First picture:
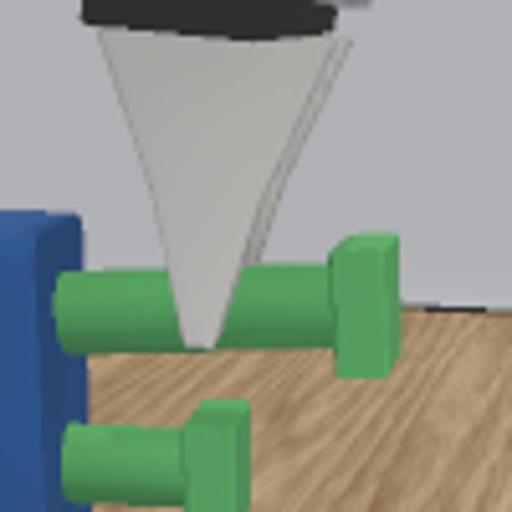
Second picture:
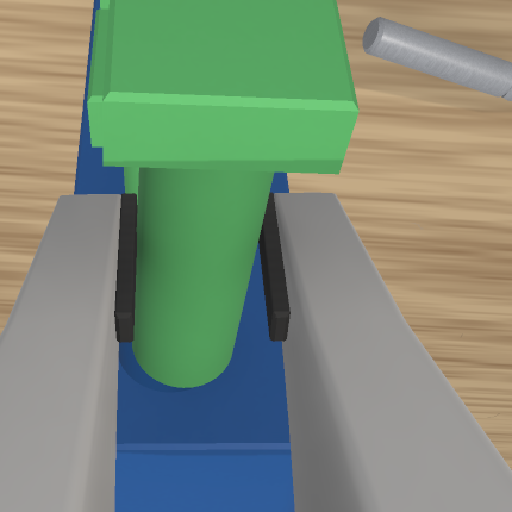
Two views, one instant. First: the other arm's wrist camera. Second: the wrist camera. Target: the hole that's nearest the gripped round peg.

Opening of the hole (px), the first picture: [65, 311]
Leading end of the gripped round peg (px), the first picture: [68, 313]
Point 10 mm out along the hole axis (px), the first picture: [130, 313]
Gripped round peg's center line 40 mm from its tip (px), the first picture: [327, 306]
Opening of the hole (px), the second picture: [170, 345]
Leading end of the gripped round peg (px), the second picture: [182, 341]
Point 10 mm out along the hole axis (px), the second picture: [169, 296]
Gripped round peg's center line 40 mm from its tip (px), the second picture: [214, 109]
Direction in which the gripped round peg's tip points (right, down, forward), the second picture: [-0.05, 0.64, 0.77]
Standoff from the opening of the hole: 0.08 cm
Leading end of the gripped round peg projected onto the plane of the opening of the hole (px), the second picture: [182, 344]
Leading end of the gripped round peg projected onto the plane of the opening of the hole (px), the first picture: [63, 313]
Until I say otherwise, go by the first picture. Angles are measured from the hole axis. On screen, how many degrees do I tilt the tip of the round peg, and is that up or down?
3.7°, up
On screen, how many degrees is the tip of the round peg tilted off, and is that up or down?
3.7°, down
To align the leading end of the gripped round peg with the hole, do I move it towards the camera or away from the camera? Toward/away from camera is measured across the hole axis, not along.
Away
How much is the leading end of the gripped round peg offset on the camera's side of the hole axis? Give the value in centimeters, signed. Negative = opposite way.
0.15
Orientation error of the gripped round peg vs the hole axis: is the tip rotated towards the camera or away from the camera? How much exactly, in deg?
Away, 4.4°
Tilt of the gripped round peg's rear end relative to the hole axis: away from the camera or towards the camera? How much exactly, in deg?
Towards, 4.4°
